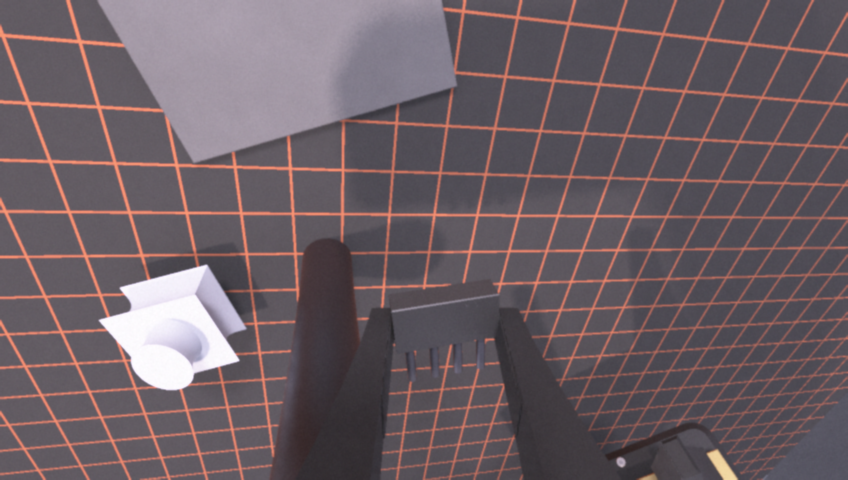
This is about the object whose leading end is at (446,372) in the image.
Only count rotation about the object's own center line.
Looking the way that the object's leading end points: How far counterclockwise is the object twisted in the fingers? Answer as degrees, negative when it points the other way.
10
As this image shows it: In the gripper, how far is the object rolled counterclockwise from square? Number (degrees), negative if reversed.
10
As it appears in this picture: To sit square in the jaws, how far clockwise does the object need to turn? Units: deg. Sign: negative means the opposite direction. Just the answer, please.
10
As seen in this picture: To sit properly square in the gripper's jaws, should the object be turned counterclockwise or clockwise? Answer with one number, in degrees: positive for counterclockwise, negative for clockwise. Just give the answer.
-10
